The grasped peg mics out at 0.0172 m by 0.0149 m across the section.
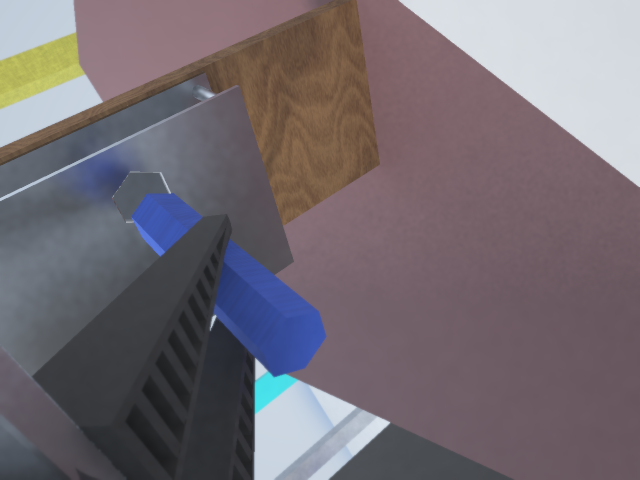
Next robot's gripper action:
Shift the grasped peg 1 mm right. Then slide it straight in.
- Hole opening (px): (143, 197)
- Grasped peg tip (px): (158, 215)
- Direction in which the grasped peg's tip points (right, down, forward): [-0.61, -0.40, 0.68]
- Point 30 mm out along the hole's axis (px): (181, 232)
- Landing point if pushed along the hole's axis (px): (140, 199)
